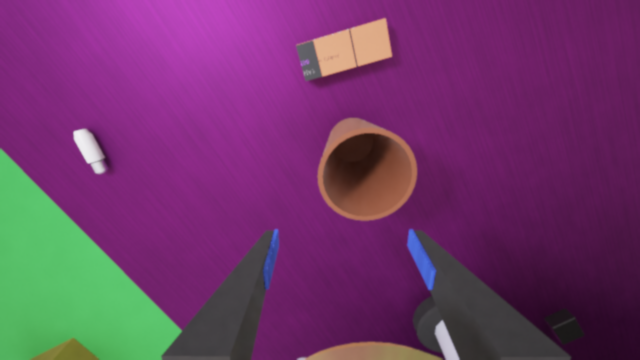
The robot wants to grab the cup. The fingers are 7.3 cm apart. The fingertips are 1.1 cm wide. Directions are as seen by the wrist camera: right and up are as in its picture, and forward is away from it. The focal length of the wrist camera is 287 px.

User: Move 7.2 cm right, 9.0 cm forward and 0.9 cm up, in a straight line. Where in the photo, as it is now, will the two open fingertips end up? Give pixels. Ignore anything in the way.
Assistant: [375, 206] and [458, 206]

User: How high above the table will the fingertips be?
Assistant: 7.0 cm

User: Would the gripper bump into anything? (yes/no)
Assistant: yes
